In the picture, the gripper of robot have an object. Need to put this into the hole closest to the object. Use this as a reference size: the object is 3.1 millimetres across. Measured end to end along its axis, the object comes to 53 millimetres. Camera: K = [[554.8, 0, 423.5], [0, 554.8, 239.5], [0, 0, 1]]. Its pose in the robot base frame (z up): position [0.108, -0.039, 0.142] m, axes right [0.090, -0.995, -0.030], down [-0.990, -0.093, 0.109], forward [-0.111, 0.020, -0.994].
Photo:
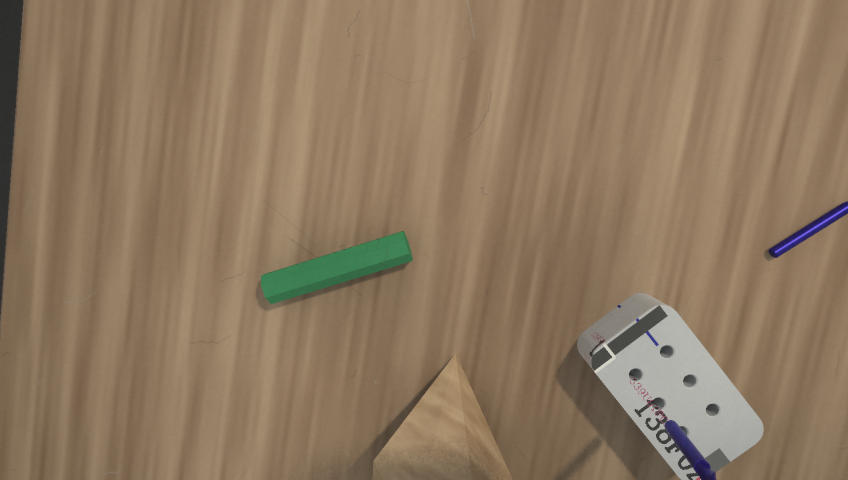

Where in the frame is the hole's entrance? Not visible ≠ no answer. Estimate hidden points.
(658, 404)

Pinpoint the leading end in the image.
(670, 425)

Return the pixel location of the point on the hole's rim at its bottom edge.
(658, 410)

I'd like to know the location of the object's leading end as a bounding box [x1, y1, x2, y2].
[664, 419, 677, 432]

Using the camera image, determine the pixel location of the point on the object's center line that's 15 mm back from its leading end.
(689, 450)

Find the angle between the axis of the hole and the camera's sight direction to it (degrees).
30

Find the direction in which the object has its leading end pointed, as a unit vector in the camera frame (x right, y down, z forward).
[0.17, -0.03, 0.99]

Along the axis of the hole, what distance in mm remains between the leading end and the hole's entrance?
12 mm

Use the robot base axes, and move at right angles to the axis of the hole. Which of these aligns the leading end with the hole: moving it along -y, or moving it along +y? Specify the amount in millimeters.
2 mm -y

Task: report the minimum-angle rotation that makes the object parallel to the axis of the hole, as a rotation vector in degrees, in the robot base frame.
[8, -4, 0]

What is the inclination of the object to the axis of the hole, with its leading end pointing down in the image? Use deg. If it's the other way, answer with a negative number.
5

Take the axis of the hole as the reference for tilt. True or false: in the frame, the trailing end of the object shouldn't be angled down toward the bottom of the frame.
False

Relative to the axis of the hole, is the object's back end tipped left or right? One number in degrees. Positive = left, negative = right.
8

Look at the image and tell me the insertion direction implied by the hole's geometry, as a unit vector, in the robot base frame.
[0.00, 0.00, -1.00]
